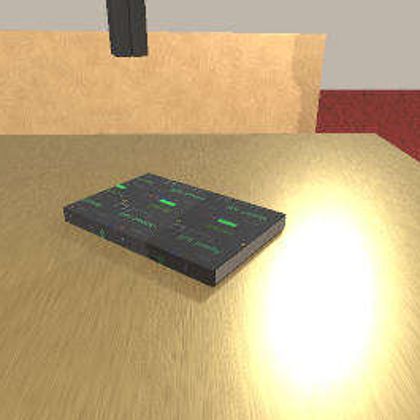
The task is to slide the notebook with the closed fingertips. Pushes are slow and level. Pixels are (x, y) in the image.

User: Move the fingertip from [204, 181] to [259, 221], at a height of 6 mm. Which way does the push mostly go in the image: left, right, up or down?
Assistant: right

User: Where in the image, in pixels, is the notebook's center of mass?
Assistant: [173, 217]

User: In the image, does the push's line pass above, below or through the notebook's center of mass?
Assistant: Above it

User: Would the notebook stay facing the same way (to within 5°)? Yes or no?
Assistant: No
